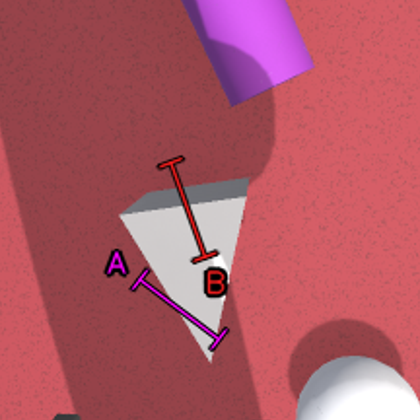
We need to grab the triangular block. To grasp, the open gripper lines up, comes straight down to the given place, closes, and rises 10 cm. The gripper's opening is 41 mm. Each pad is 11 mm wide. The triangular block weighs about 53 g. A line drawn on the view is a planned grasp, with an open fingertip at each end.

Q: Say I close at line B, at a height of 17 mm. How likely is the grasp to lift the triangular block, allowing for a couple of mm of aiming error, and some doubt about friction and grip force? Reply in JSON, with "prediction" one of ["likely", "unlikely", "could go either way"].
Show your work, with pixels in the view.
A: Open fingertips: (170, 162) and (205, 256)
Way in: a finger hits the triangular block at (185, 284).
Answer: {"prediction": "unlikely"}
